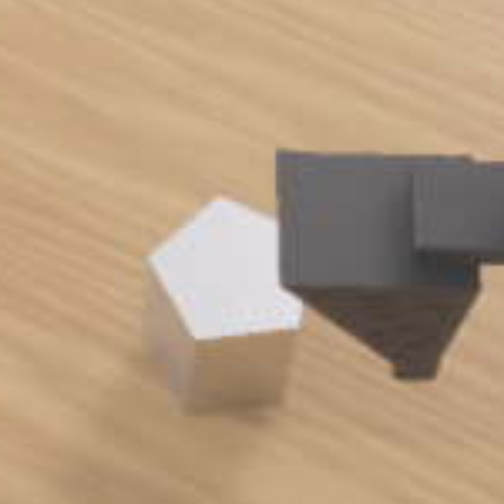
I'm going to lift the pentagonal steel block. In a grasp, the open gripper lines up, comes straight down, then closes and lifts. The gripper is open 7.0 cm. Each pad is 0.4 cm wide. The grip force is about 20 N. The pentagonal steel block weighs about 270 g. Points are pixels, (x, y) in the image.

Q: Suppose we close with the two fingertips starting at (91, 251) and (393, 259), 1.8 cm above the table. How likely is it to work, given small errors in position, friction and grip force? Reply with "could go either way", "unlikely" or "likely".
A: could go either way
